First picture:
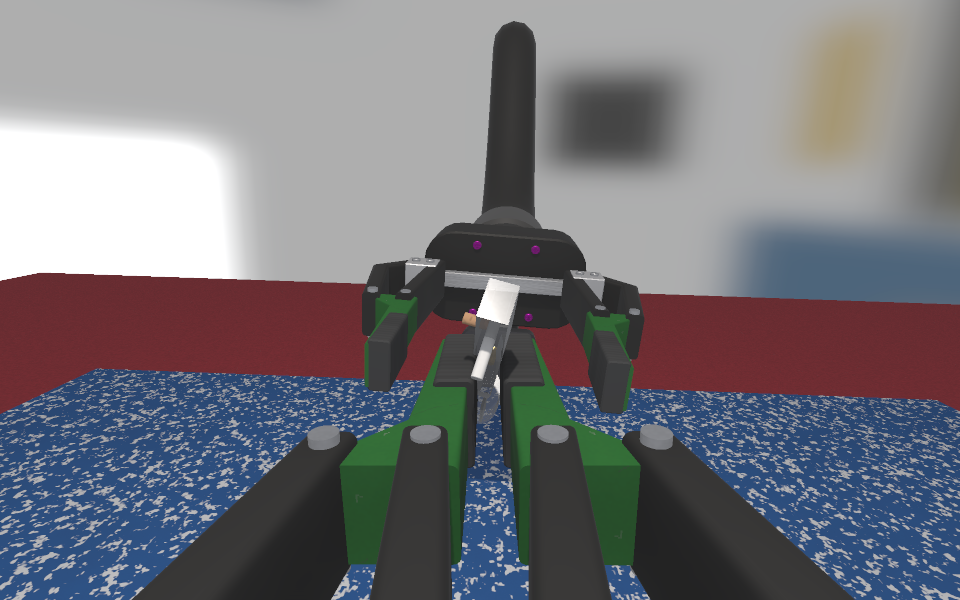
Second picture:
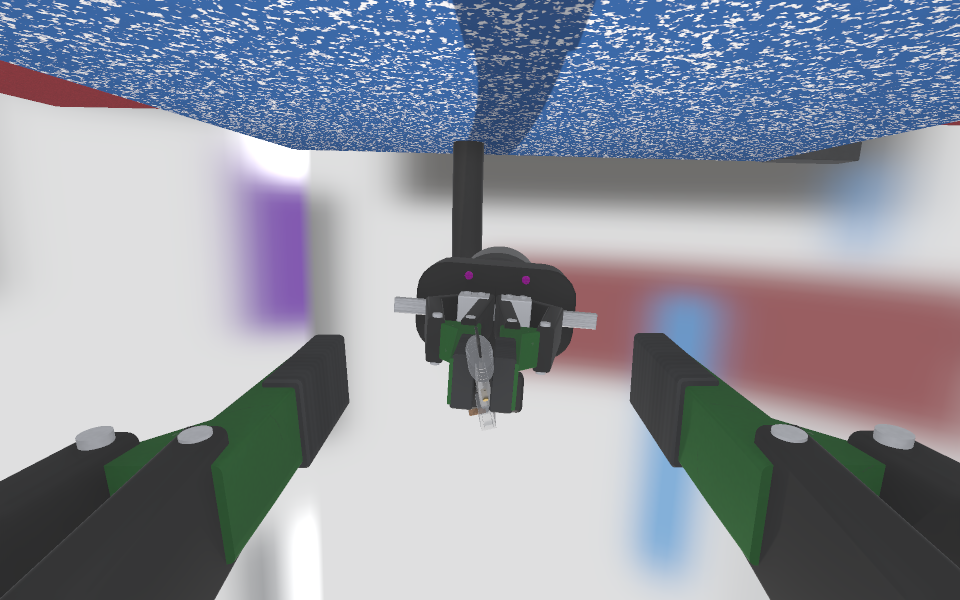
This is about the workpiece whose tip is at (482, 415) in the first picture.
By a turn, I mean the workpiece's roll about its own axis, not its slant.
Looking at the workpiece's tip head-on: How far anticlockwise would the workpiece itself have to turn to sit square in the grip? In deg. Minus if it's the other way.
-17

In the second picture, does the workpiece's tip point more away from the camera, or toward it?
toward

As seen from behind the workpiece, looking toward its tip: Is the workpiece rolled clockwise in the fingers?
yes

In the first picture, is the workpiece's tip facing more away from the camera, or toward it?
away

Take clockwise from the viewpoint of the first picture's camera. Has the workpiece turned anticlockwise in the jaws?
no

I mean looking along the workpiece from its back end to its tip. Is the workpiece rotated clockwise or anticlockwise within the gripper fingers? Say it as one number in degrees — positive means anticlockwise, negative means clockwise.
-17
